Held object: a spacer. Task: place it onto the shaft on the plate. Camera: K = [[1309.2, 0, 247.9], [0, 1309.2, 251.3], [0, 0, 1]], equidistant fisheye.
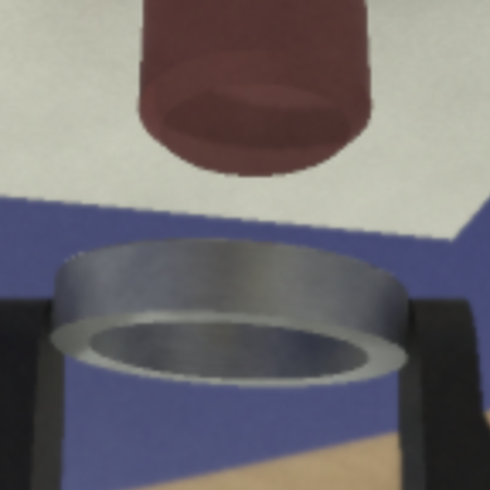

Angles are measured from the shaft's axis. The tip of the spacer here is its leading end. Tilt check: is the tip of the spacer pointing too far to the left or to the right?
right
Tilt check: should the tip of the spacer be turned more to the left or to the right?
left
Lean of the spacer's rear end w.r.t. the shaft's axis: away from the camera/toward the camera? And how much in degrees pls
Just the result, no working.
8.1 degrees away
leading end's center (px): (231, 288)
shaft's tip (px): (255, 133)
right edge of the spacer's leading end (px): (407, 297)
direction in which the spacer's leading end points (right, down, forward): [0.05, -0.96, 0.28]
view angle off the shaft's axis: 60.7 degrees
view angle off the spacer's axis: 75.7 degrees
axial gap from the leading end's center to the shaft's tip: 14.5 mm
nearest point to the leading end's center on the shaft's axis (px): (255, 287)
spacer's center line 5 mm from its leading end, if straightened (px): (231, 345)
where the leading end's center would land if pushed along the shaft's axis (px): (232, 133)
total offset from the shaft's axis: 2.0 mm
